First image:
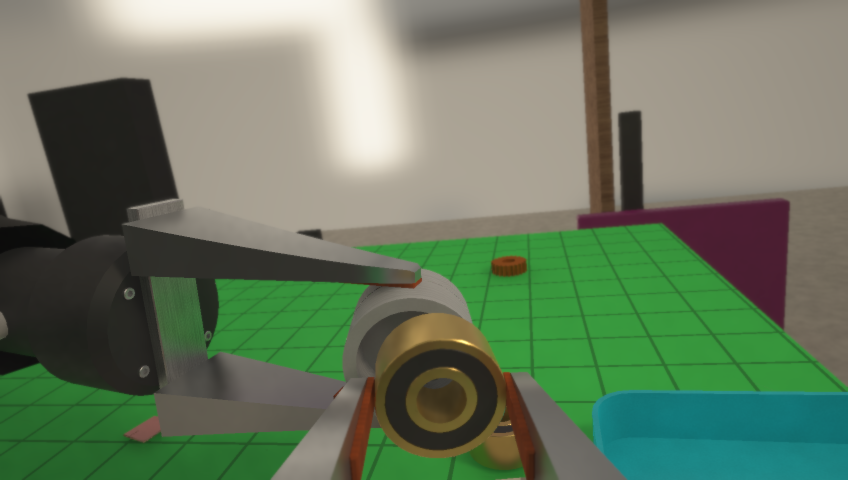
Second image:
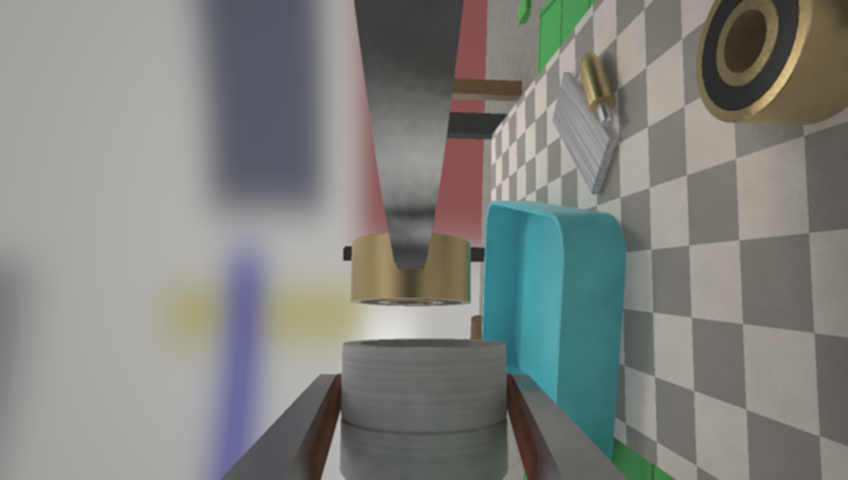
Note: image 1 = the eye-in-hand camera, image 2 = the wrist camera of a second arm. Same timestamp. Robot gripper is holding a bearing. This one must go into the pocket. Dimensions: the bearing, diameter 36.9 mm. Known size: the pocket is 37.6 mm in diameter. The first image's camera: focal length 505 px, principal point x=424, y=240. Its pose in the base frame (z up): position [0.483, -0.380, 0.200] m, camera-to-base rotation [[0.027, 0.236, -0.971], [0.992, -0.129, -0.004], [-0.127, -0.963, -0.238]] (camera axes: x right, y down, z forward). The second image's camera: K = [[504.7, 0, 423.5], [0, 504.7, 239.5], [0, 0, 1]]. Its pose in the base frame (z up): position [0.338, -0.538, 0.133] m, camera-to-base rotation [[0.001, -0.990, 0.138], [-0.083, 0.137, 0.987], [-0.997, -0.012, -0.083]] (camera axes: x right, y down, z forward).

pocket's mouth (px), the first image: x=412, y=363
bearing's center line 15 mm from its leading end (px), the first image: x=440, y=394
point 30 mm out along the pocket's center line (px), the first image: x=412, y=415
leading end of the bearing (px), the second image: x=410, y=302
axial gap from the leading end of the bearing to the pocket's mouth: 12 mm
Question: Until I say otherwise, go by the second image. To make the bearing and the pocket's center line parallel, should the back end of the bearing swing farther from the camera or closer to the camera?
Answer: closer
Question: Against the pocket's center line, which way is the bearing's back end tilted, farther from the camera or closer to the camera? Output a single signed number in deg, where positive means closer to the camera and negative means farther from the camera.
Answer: -3
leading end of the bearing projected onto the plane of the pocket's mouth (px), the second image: x=410, y=341
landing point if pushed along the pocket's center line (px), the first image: x=433, y=351
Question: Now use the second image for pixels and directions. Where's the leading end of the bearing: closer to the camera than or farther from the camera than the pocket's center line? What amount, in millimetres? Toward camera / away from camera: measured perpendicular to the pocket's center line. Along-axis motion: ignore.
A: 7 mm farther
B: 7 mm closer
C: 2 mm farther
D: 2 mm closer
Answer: A
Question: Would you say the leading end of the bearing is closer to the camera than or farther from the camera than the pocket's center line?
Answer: farther
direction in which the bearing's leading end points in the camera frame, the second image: [-0.01, 0.98, -0.19]
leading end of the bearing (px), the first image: x=434, y=368
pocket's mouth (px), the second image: x=423, y=342
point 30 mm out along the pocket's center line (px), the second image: x=423, y=240
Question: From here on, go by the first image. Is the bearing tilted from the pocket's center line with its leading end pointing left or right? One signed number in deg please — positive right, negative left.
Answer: -3
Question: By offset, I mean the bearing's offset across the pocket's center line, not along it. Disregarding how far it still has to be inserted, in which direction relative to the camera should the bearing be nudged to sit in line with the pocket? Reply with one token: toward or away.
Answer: away
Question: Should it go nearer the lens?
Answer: No
